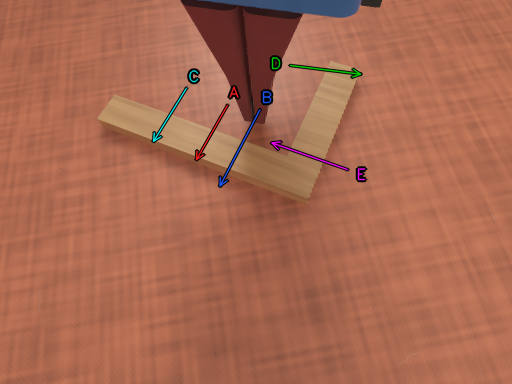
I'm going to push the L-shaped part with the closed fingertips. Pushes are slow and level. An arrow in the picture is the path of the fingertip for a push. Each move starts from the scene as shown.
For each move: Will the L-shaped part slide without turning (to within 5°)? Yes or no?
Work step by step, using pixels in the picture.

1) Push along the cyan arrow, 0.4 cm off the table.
Center of mass: (248, 134)
Path: (186, 88) to (153, 141)
Looking along the push, its line passes 6.3 cm right of the center of mass.
Pushing on the right turns it counterclockwise.
Answer: No

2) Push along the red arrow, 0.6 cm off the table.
Center of mass: (248, 134)
Path: (227, 105) to (196, 159)
Looking along the push, its line passes 2.5 cm right of the center of mass.
Pushing on the right turns it counterclockwise.
Answer: No
